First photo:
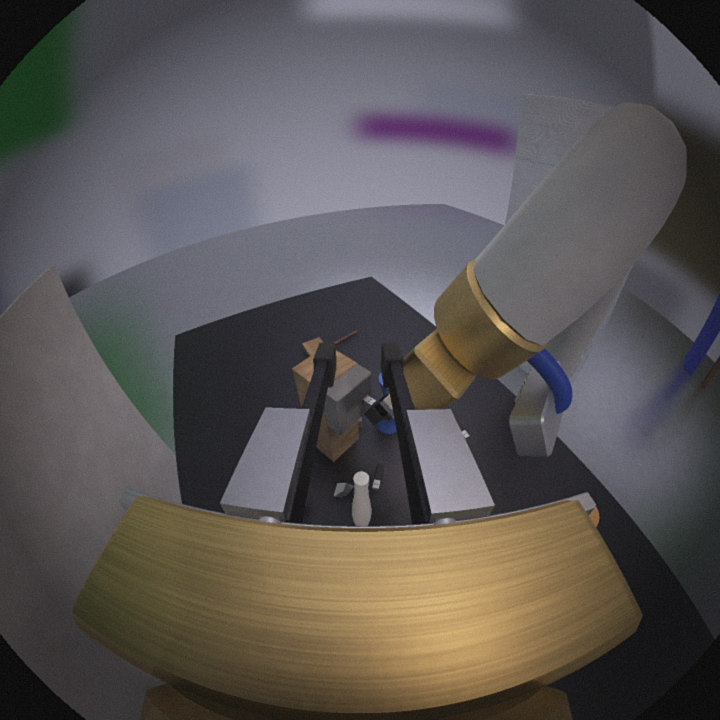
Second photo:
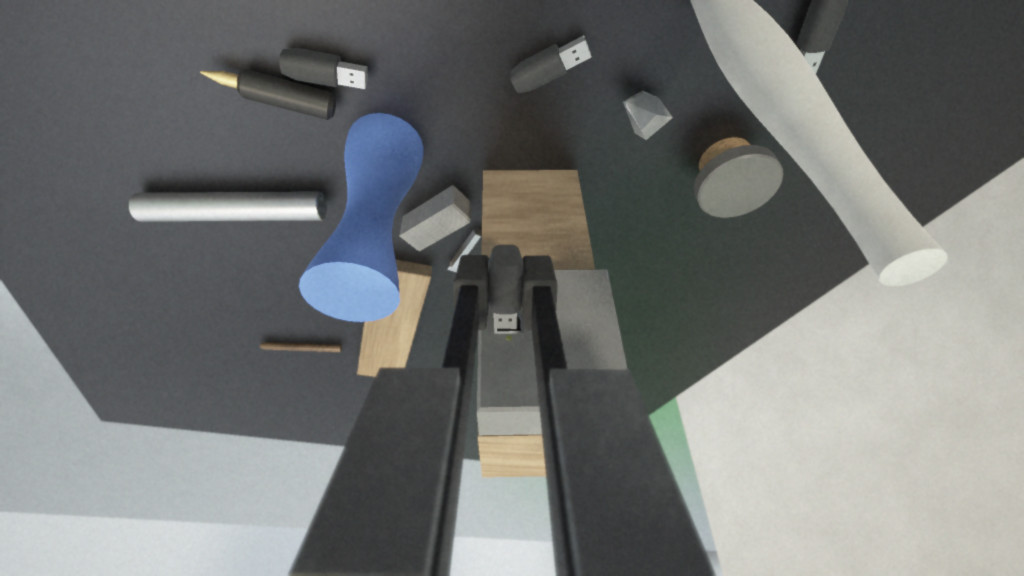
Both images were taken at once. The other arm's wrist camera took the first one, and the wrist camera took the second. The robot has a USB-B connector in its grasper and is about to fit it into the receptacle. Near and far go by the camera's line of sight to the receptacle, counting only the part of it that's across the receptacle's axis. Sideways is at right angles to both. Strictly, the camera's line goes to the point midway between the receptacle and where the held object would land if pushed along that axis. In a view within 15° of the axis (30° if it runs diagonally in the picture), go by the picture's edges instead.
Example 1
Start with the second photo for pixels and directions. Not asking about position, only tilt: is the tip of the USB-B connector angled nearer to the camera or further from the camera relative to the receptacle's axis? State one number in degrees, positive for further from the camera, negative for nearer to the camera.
0.0
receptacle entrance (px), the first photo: (364, 400)
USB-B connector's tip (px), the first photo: (365, 399)
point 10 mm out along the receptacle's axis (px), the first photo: (371, 404)
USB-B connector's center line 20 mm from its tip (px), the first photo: (379, 409)
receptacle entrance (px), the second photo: (508, 322)
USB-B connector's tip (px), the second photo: (505, 320)
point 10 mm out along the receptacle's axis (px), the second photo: (508, 305)
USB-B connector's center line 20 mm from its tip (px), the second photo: (505, 286)
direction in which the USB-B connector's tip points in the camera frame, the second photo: [-0.01, 0.63, 0.78]
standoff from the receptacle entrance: 0 mm
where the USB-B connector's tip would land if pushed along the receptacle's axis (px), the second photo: (505, 320)
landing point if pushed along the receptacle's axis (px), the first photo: (365, 399)
